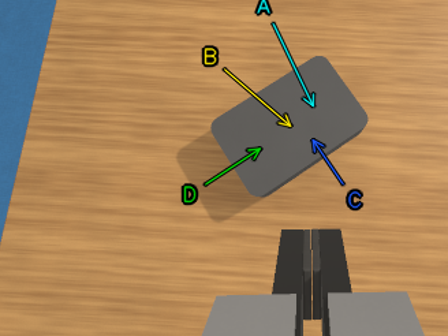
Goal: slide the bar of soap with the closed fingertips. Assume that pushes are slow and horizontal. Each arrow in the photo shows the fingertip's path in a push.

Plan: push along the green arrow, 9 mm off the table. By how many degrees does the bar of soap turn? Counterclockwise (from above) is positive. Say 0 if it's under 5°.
0
